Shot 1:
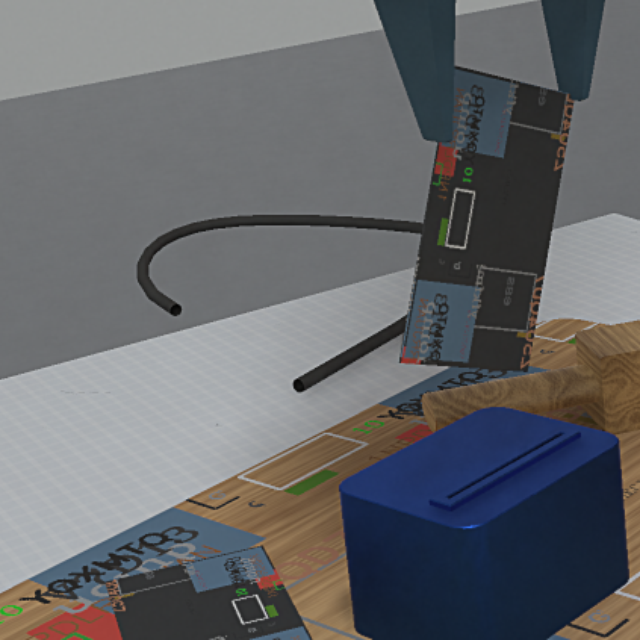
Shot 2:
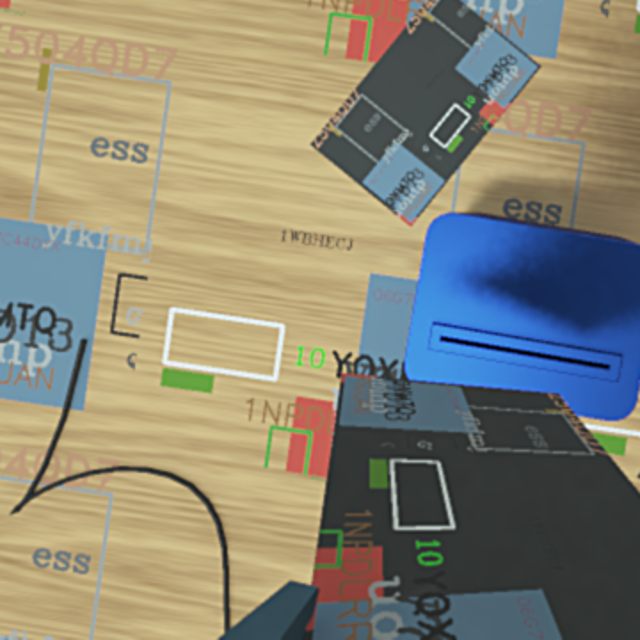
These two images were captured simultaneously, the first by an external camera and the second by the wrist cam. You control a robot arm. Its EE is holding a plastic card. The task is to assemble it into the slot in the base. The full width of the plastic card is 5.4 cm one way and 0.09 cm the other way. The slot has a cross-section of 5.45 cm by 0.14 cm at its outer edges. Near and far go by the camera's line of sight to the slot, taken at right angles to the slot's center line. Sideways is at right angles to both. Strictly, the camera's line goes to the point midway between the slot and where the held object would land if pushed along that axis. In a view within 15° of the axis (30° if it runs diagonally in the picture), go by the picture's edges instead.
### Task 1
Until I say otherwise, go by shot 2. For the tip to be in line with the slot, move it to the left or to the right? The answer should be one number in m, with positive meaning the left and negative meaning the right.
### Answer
-0.014
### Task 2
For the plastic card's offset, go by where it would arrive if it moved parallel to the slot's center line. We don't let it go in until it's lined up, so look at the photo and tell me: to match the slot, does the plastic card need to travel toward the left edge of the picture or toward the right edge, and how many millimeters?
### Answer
Toward the right edge, 14 mm
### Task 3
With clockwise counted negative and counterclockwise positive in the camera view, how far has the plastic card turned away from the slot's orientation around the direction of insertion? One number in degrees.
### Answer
-4°
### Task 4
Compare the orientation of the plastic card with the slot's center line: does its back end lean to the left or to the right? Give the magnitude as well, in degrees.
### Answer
Right, 21 deg
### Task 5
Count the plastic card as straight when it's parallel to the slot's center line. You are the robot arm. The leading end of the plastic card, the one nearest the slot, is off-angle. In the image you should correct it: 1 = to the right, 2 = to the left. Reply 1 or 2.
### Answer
1
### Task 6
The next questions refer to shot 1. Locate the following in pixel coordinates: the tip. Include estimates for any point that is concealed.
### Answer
(465, 367)
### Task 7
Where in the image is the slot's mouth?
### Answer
(507, 463)
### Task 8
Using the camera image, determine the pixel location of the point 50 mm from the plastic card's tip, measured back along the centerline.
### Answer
(494, 200)
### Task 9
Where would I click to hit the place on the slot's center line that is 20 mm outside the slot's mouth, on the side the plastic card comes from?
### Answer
(501, 402)
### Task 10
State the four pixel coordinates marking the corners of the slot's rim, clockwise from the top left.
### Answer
(448, 495), (559, 433), (562, 434), (451, 496)
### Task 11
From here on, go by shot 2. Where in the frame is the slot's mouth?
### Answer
(525, 353)
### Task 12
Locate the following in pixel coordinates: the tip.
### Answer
(458, 385)
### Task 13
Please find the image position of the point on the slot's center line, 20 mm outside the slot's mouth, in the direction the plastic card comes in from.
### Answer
(520, 374)
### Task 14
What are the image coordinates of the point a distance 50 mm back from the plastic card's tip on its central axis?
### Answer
(513, 524)
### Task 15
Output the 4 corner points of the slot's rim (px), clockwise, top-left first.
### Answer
(444, 336), (606, 365), (606, 369), (443, 341)
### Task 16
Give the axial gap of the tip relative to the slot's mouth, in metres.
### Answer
0.036 m
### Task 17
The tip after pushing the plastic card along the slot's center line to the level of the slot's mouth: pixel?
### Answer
(480, 345)
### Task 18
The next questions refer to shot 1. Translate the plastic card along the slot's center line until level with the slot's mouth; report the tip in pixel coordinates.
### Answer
(476, 481)
